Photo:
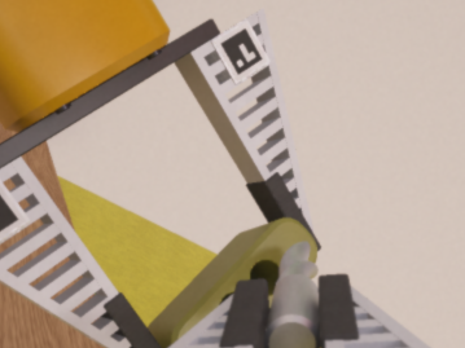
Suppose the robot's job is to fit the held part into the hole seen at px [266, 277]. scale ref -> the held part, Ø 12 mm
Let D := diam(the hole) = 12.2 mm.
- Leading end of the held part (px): (299, 257)
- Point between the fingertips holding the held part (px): (294, 305)
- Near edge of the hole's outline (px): (250, 280)
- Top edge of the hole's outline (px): (263, 259)
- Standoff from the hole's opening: 10.5 mm
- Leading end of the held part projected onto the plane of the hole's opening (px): (285, 260)
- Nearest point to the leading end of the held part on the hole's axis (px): (280, 275)

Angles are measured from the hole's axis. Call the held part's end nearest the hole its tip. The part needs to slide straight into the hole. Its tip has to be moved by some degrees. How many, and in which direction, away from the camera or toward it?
31 degrees, toward the camera.

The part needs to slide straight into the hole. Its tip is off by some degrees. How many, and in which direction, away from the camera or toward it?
31 degrees, away from the camera.

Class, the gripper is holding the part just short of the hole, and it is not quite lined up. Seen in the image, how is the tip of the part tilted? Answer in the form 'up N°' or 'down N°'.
up 12°

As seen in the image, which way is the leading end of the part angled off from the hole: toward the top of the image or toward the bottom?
top

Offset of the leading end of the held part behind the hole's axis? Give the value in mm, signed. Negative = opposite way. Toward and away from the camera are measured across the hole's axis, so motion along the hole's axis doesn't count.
8.3

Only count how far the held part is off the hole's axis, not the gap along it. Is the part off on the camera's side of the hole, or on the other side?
the other side
